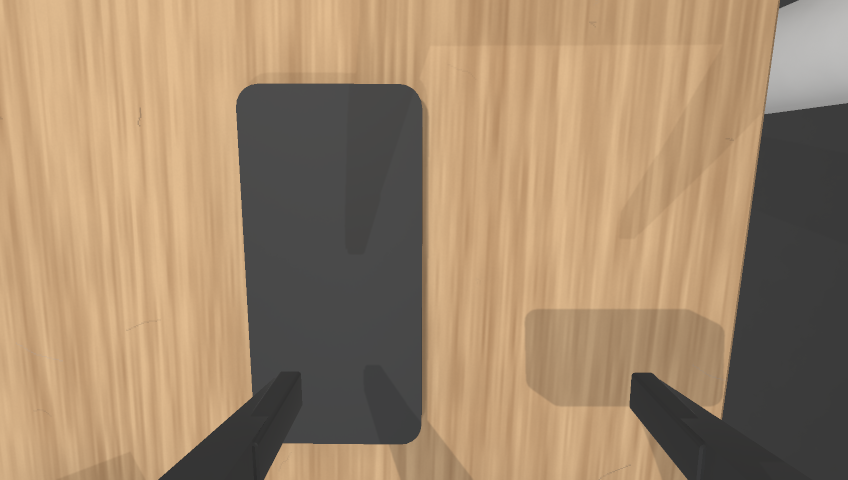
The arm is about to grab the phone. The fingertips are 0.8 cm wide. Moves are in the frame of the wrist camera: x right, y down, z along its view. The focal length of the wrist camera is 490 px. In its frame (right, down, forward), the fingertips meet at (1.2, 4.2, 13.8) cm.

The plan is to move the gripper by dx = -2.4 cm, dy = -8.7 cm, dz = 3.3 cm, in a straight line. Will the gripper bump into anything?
No.

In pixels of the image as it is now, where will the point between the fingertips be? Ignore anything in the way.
(387, 112)

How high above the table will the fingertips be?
2.3 cm

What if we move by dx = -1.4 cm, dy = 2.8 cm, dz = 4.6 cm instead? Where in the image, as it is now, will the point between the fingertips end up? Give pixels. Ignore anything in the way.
(418, 427)
